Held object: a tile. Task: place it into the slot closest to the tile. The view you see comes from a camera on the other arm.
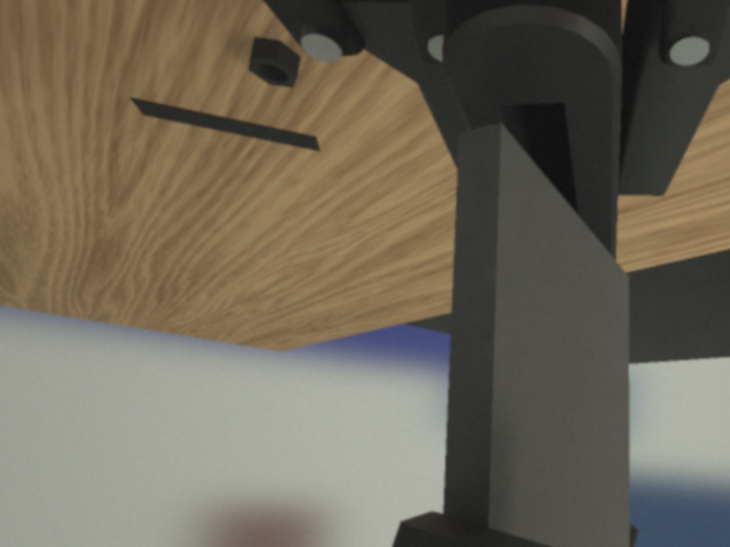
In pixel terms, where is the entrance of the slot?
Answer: (555, 213)
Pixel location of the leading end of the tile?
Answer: (567, 222)
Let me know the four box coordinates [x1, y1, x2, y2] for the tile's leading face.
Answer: [459, 120, 628, 278]
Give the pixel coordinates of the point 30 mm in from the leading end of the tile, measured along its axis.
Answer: (564, 455)
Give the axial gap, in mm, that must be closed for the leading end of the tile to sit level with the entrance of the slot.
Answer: 3 mm
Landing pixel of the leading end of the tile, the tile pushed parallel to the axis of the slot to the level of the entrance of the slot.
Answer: (567, 203)
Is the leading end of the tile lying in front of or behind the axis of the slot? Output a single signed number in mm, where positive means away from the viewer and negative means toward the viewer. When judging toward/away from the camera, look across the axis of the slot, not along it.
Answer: -3
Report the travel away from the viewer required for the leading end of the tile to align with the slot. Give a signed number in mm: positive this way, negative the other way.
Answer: 3
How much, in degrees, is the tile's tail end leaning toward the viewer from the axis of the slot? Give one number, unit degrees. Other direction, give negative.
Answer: 0
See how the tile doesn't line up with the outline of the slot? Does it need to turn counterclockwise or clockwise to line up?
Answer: clockwise
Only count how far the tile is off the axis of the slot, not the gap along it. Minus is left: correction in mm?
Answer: -2 mm
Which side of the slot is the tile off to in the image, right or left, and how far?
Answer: Right, 2 mm
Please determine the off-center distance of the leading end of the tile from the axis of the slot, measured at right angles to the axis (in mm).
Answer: 3 mm
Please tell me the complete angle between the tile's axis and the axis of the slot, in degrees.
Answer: 0°
